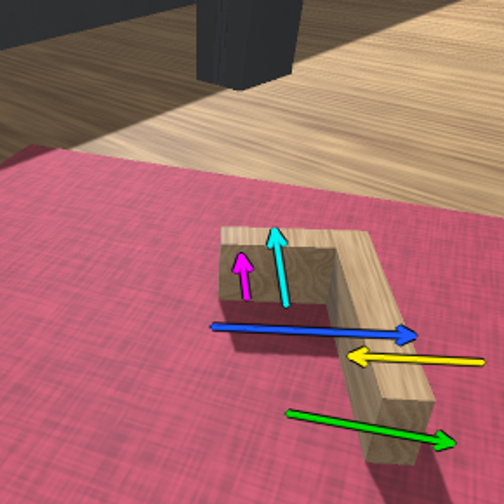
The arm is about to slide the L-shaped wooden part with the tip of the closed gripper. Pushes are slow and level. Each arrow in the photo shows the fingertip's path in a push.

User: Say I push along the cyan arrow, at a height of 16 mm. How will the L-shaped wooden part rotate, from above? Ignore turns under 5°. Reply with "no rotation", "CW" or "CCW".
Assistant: CW
